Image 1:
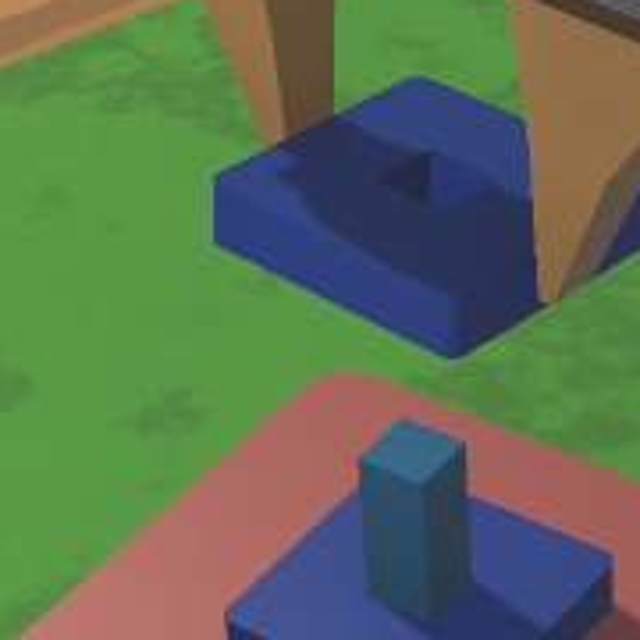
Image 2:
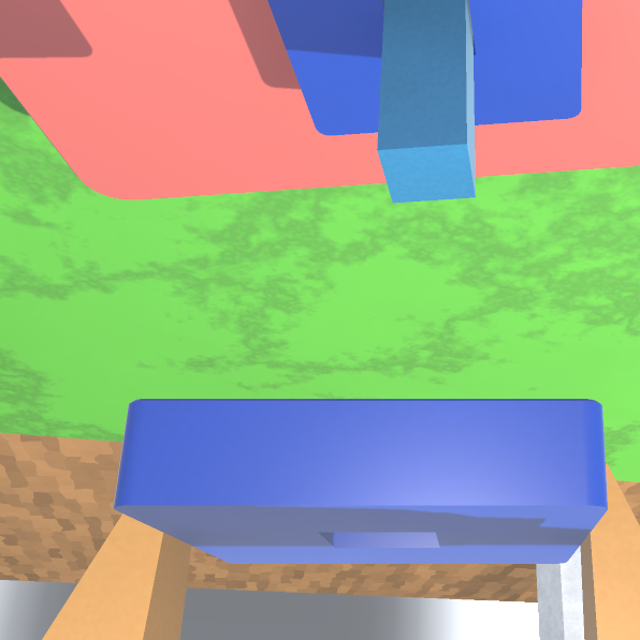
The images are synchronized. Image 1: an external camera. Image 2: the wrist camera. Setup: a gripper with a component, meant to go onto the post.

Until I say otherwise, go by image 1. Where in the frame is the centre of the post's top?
(411, 450)

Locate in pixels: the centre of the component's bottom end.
(432, 241)

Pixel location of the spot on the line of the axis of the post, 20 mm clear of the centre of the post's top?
(405, 347)

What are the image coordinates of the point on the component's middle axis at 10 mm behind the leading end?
(436, 181)

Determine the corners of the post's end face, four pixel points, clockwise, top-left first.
(357, 458), (402, 416), (466, 442), (421, 484)

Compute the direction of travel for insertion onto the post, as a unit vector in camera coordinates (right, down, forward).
[0.04, 0.73, 0.68]

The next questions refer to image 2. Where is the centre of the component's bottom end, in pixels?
(385, 452)

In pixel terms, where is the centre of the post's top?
(428, 174)

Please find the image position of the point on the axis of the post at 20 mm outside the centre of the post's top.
(426, 298)

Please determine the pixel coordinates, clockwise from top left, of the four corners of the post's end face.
(377, 150), (467, 143), (475, 197), (392, 203)

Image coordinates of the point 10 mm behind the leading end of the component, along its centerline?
(382, 537)

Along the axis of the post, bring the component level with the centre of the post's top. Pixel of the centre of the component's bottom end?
(395, 184)

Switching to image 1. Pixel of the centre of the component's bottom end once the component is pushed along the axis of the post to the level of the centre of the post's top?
(443, 455)

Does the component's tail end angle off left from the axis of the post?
No

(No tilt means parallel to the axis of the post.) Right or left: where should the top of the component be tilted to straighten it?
left

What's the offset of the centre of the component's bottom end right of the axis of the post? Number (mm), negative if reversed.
4.9

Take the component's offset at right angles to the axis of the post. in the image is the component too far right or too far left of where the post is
too far right

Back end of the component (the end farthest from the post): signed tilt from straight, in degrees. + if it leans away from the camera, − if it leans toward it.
4.9°

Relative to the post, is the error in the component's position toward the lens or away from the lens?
Toward the lens

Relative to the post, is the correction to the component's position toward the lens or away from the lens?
Away from the lens

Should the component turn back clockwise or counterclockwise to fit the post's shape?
counterclockwise

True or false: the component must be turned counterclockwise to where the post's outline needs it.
True

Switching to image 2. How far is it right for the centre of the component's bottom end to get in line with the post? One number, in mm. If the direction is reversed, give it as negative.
4.5
